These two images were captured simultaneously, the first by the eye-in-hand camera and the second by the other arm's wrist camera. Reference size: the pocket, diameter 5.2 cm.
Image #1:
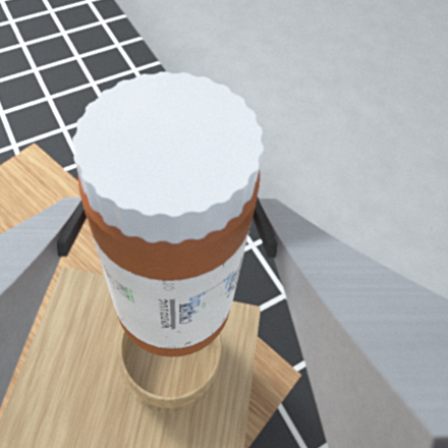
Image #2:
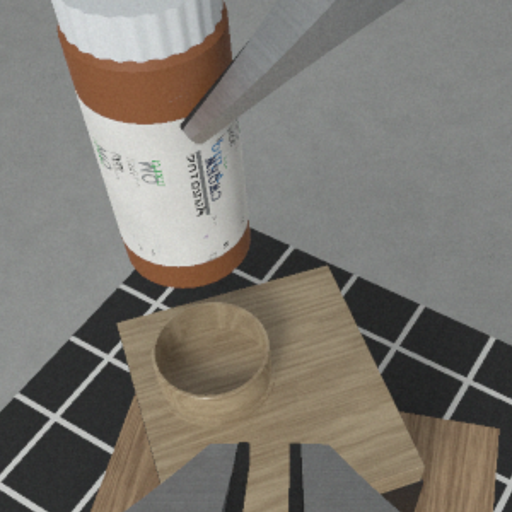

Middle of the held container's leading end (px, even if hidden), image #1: [173, 299]
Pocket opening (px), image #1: [170, 344]
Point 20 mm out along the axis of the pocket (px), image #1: [169, 332]
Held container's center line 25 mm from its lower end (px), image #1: [173, 274]
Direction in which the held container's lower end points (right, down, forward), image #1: [-0.03, 0.59, 0.80]
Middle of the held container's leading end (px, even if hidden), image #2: [189, 243]
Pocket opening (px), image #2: [210, 348]
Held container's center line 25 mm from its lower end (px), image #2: [179, 194]
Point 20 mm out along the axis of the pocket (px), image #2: [205, 321]
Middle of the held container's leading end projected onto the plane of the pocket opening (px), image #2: [210, 343]
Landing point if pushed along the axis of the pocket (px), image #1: [175, 346]
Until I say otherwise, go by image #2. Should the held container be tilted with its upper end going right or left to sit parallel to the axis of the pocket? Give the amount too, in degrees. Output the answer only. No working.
0 degrees
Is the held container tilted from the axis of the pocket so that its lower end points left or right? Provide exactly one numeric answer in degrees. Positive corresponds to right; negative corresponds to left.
0
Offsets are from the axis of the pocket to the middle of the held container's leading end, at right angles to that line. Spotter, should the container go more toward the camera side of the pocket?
Yes
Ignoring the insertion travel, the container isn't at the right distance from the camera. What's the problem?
It's too far from the camera.
